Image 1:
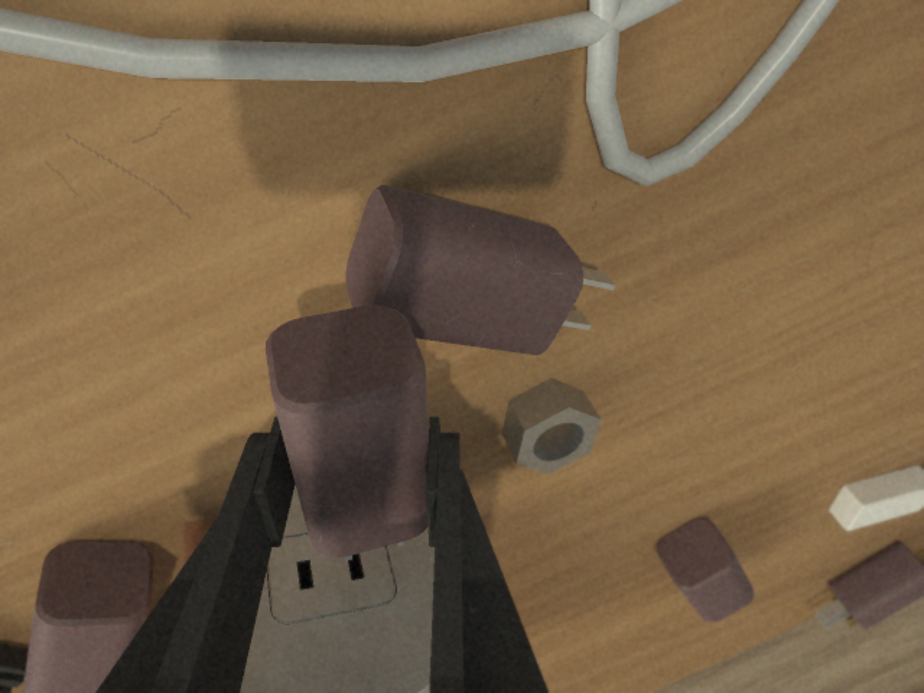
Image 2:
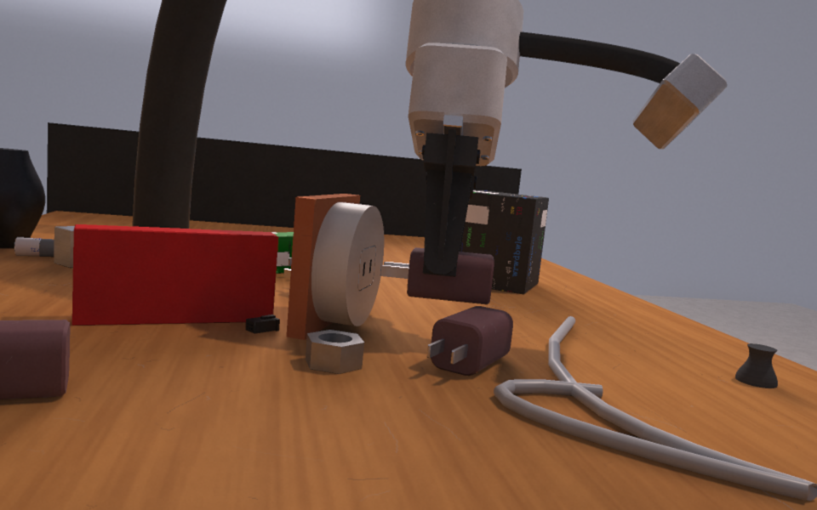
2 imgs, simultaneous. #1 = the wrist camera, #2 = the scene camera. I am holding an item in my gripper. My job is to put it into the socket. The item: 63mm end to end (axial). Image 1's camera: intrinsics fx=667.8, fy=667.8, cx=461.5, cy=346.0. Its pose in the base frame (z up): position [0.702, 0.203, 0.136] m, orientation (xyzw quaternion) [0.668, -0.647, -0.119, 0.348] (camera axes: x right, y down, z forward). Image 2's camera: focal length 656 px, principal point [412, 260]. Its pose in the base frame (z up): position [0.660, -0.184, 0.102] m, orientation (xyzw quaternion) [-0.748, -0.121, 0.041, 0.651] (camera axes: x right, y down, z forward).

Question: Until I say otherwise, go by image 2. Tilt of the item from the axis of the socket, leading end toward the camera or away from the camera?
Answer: toward

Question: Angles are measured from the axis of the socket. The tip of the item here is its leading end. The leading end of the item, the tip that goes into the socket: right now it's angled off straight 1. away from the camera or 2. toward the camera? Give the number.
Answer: 2

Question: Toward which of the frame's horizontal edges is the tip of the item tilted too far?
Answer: Toward the bottom edge

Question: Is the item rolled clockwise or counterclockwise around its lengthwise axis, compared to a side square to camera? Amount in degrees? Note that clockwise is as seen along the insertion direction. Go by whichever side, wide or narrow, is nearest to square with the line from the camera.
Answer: counterclockwise, 10°

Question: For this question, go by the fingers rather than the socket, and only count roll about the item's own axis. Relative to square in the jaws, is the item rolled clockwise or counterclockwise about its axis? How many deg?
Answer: counterclockwise, 17°

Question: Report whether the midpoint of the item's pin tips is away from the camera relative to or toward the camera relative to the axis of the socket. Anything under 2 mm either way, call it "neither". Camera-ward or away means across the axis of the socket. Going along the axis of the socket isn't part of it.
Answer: toward

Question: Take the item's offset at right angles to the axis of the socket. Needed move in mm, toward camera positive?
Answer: -10.1 mm

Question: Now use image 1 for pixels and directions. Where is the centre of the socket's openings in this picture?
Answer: [330, 570]

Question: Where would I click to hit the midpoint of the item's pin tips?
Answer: [373, 542]

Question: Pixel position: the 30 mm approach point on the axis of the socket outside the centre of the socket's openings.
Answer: [332, 493]

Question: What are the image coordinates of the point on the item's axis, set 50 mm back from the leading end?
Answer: [350, 399]

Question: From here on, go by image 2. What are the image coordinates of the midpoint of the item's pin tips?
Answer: [382, 268]

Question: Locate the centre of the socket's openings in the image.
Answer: [367, 267]

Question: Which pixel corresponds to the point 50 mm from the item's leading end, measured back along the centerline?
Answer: [468, 277]

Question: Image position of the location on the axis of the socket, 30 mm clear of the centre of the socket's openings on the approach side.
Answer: [416, 274]

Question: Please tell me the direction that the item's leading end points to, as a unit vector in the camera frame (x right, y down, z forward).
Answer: [-0.99, -0.10, 0.08]

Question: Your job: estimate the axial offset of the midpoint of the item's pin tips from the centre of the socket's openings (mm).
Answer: 11.9 mm

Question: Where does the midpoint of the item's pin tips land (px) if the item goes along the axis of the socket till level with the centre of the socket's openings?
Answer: [362, 266]

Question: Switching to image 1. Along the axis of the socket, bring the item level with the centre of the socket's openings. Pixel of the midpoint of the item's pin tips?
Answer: [370, 570]
